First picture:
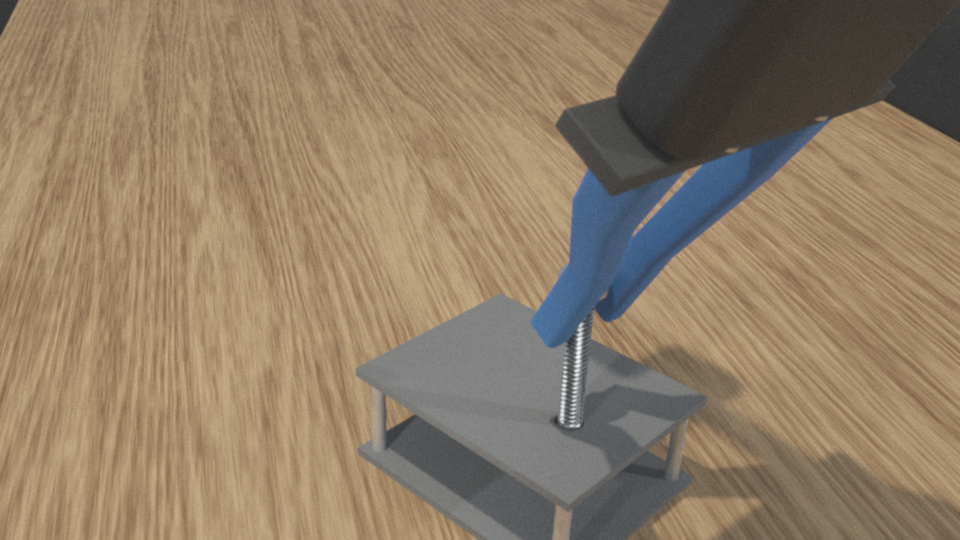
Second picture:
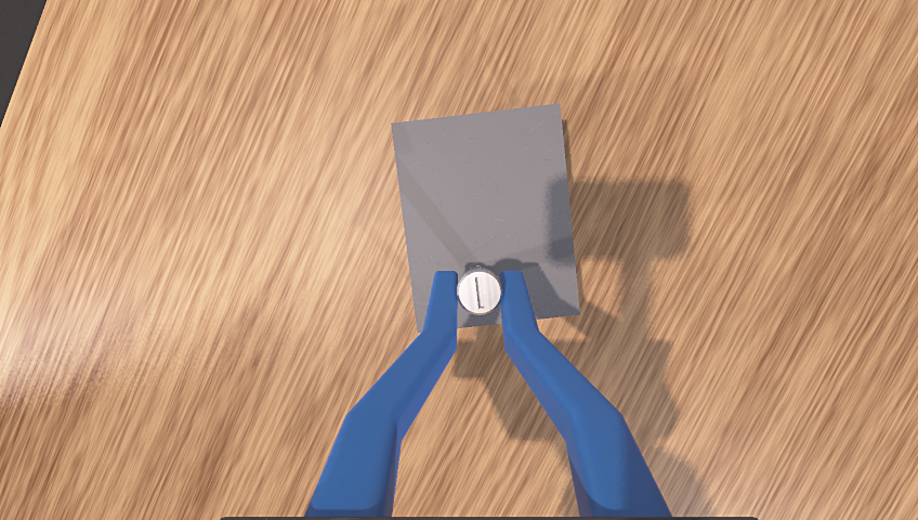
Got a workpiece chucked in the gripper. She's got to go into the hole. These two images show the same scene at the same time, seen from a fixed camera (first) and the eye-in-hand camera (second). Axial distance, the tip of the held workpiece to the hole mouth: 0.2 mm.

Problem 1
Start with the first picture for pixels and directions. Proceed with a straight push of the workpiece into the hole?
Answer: Yes. It's lined up and straight, so slide it straight in.
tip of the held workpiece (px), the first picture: (569, 421)
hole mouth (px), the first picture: (568, 422)
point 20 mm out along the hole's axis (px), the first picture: (574, 370)
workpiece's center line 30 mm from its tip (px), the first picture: (577, 342)
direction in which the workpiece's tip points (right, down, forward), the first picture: [-0.03, 0.87, 0.49]
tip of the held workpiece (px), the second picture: (477, 273)
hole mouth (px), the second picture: (476, 273)
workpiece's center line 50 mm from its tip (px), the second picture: (479, 290)
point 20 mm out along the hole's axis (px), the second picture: (477, 279)
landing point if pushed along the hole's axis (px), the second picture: (477, 273)
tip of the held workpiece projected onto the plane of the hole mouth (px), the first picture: (569, 421)
